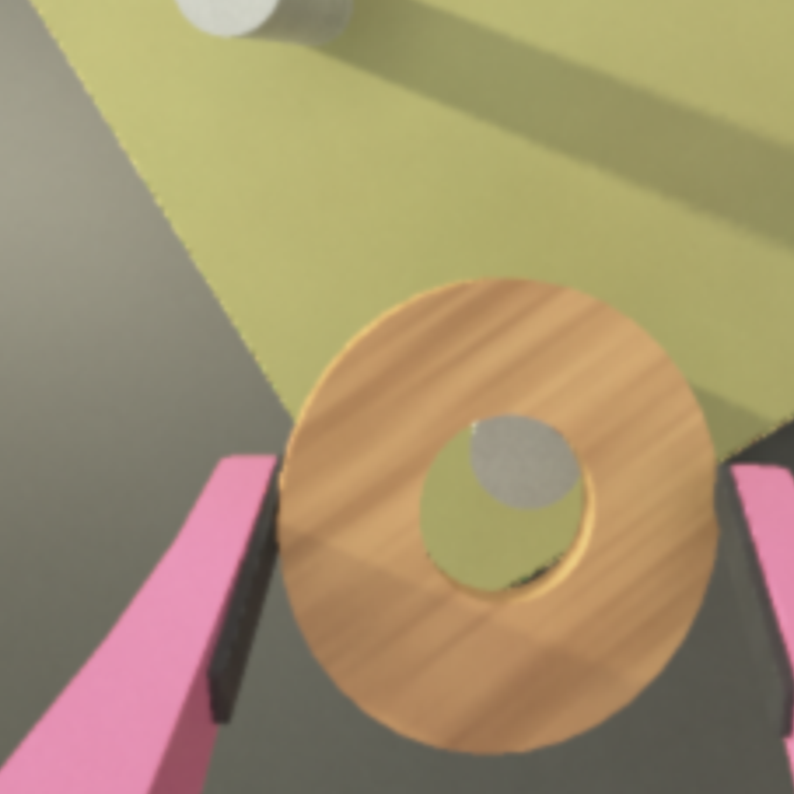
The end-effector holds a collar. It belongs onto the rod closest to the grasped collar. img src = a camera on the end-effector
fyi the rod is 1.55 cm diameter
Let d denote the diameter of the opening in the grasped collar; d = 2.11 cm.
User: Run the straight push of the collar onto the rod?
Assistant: Not yet. Tilt the collar's rear end 14° left and 11° away from the camera, pivoting on its leading end. Move the collar 2.6 mm right. Then push it straight on.
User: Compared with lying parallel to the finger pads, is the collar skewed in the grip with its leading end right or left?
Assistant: Left
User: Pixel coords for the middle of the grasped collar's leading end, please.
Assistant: (499, 498)
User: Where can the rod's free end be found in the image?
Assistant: (526, 452)
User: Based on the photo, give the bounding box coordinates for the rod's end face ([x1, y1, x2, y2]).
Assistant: [469, 395, 584, 508]
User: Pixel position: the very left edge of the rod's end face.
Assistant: (470, 442)
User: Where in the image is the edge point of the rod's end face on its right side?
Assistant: (583, 461)
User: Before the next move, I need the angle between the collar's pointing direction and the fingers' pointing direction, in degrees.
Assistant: 29
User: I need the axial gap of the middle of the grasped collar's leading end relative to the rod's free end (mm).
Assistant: 14.7
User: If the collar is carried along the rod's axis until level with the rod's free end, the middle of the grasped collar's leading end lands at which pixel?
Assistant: (507, 454)
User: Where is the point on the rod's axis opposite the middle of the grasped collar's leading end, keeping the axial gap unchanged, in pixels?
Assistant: (521, 496)
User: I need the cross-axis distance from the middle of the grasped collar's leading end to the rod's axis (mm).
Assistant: 2.7
